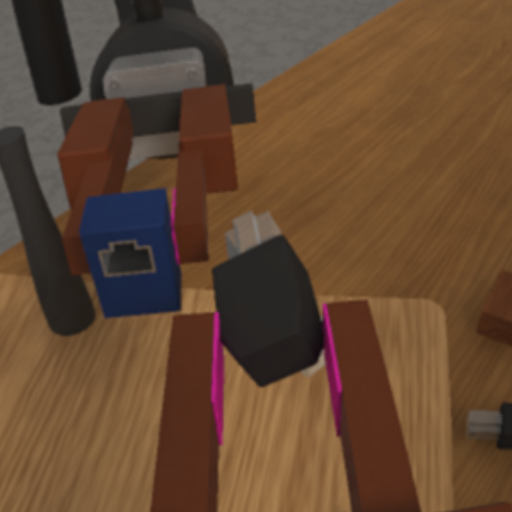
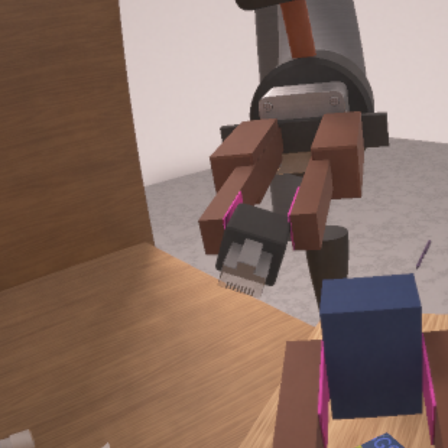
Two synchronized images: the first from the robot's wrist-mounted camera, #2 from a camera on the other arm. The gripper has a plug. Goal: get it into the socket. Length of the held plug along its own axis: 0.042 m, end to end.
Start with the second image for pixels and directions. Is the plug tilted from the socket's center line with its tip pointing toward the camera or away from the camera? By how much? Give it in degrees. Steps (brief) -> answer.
Tip at (241, 282)
30 mm back along its center line: (256, 237)
If it were straight, that would be at (259, 237)
The difference has a component of 1.1 px away from the camera
At about 3.0 px/mm, that's 1.1 / 3.0 = 0.4 mm
Its back end leans asin(0.4 / 30) = 1° that way, so its tip points toward the camera
So: toward, 1°

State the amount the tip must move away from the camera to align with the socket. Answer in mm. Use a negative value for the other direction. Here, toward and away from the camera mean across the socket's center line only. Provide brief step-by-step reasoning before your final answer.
The second image: tip at (241, 282), socket at (372, 312)
The first image: tip at (252, 230), socket at (127, 261)
Let g be the gap along the axis, d the offset away from the second image's camera, and s the offset to the right in the second image
s ≈ -33.7 mm
In the second image it looks 10.0 mm out along the axis: 0.51 g - 0.83 d - 0.21 s = 10.0
In the first image it looks -10.6 mm out along the axis: 0.63 g + 0.67 d + 0.39 s = -10.6
Solving: g = 4.7 mm, d = -0.6 mm
So: 0.6

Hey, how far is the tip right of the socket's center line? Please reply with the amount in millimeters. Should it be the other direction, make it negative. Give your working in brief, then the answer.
Tip at (241, 282), socket at (372, 312)
Gap along the axis ≈ 4.6 mm
Pushed straight in, it lands at (238, 290)
Its miss has a component of 136.7 px left
Scale that way ≈ 4.06 px/mm
Offset = 136.7 / 4.06 = 33.7 mm
So: -33.7

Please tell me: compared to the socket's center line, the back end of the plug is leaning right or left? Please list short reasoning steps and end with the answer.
Tip at (241, 282)
30 mm back along its center line: (256, 237)
If it were straight, that would be at (259, 237)
The difference has a component of 2.6 px left
At about 3.24 px/mm, that's 2.6 / 3.24 = 0.8 mm
Its back end leans asin(0.8 / 30) = 2° that way, so its tip points right
So: left

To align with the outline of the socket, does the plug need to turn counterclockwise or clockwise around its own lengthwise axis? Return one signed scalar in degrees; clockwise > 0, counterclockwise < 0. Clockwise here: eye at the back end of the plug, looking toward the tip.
24
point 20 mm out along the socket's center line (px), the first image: (121, 315)
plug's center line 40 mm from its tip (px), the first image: (276, 353)
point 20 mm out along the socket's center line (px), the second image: (369, 276)
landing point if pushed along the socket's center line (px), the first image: (250, 219)

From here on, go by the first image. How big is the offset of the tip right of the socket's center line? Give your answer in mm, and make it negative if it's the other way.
31.1

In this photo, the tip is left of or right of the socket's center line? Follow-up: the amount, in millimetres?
right, 31.1 mm
